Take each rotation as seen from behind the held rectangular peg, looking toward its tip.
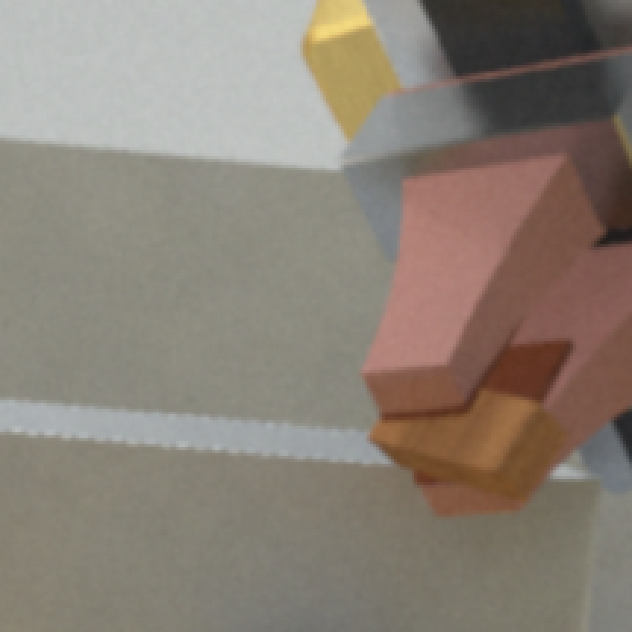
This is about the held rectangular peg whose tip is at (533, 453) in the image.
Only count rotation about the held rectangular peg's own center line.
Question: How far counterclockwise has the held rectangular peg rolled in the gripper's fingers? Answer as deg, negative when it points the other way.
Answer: -16.6
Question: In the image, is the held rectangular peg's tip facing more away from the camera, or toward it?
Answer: toward
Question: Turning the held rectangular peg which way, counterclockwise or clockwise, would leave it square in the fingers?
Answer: counterclockwise
